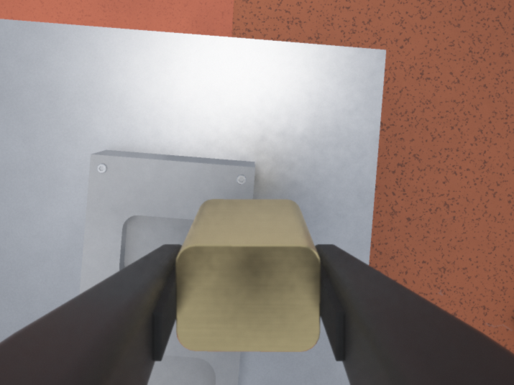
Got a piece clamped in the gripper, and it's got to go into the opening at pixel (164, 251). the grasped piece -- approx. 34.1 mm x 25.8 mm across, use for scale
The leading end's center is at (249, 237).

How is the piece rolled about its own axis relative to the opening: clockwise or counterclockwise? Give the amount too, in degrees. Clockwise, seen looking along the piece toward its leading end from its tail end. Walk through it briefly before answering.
Across its leading end, its midline runs from (198, 237) to (300, 237)
Matched to the opening, that would run from (198, 233) to (300, 241)
So it's rolled about 5° counterclockwise
=> 5° counterclockwise
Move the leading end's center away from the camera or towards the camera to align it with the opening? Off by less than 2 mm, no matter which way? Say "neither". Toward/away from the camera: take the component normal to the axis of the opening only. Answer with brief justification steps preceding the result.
Leading end at (249, 237), opening at (164, 251)
Gap along the axis ≈ 39.5 mm
Pushed straight in, it lands at (249, 209)
Its miss has a component of 67.1 px towards the camera
Scale that way ≈ 2.35 px/mm
Offset = 67.1 / 2.35 = 28.6 mm
=> Away
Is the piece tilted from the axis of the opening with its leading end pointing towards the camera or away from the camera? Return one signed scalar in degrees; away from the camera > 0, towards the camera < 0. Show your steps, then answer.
If it were straight, the piece would be seen about 16° from end-on
It's seen about 19° from end-on
Its tail end leans 19 - 16 = 3° away from the camera, so its leading end points towards the camera
=> -3
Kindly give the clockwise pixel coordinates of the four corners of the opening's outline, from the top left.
(123, 214), (210, 221), (205, 289), (117, 282)
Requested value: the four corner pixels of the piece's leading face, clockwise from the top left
(198, 198), (301, 199), (300, 275), (198, 275)
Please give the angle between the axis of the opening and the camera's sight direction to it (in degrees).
21
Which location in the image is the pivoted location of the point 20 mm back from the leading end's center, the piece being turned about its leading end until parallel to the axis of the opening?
(249, 257)
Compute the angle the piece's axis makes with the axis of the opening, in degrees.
3
